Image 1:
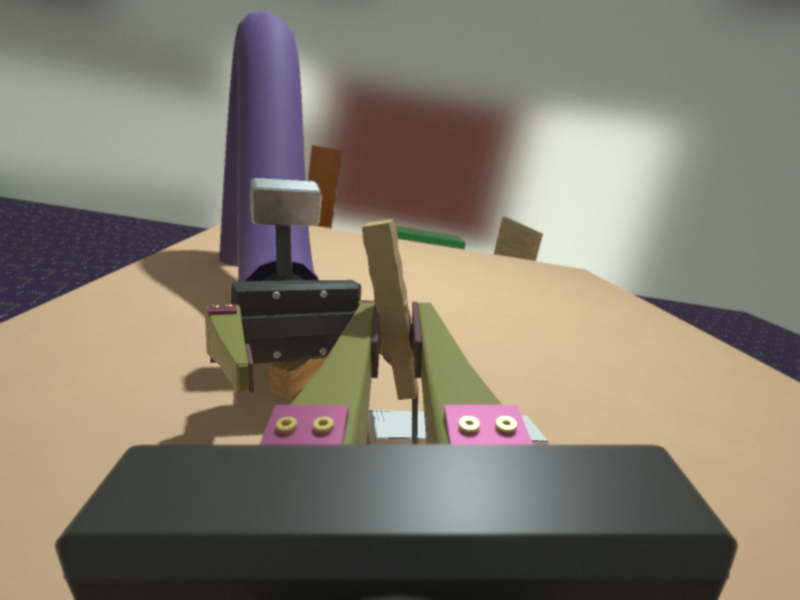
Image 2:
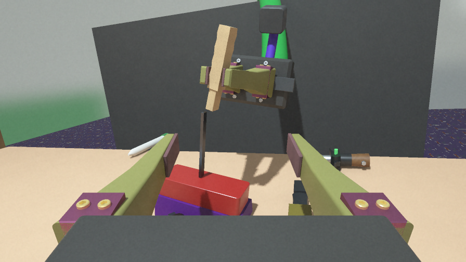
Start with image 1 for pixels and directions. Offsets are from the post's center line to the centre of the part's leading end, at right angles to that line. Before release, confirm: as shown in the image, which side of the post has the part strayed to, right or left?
Left
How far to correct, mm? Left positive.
-2.9 mm
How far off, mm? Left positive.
2.9 mm
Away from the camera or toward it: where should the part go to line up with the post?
Away from it
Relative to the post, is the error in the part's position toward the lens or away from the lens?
Toward the lens
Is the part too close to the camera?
Yes.
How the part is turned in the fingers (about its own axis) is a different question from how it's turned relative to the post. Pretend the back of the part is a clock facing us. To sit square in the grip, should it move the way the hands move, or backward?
It should move backward, 8°.
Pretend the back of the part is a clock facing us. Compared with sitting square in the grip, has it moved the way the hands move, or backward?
It has moved the way the hands move, 8°.
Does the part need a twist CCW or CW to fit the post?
It needs an 8° twist CCW.
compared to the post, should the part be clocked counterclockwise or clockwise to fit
counterclockwise
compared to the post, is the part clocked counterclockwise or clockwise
clockwise
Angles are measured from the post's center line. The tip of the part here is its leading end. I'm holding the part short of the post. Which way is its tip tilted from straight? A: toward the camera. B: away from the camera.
A
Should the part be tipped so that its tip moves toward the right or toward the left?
Its tip should move toward the left.
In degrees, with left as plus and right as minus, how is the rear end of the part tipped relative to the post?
+10°
